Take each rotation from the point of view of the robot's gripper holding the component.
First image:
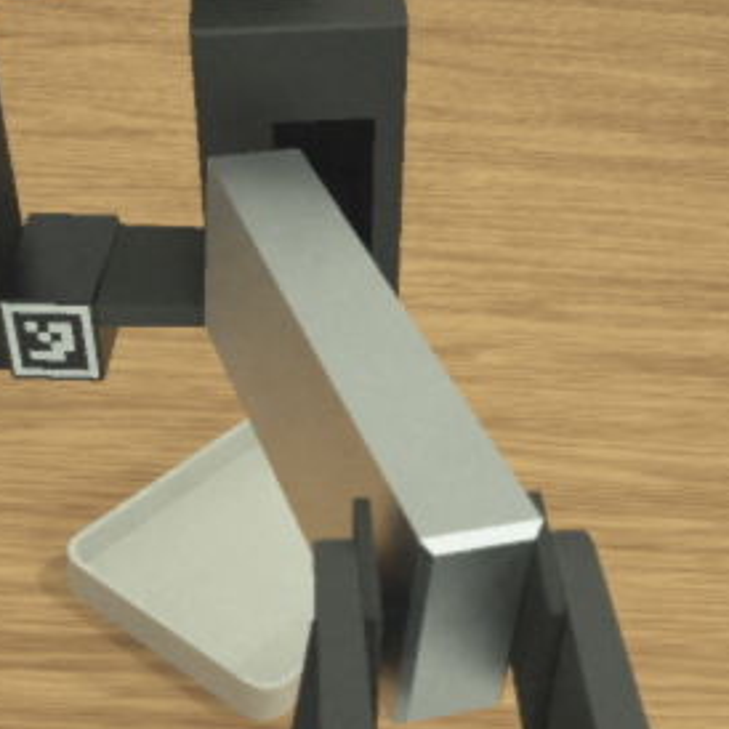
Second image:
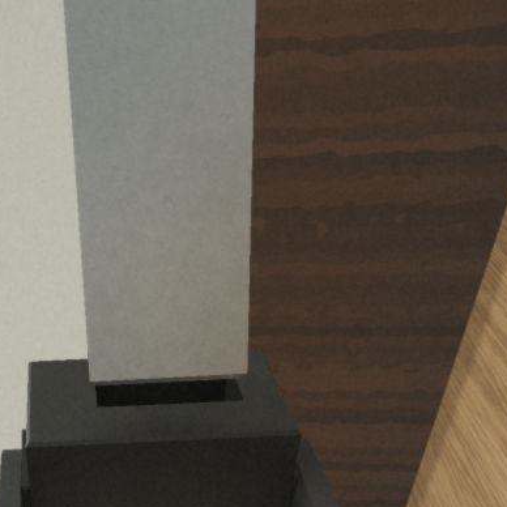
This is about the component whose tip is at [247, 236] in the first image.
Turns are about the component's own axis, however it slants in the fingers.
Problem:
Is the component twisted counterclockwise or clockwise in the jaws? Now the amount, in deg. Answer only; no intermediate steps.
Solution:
5 degrees clockwise
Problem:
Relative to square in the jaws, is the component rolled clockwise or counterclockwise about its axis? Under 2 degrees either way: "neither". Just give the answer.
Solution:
clockwise
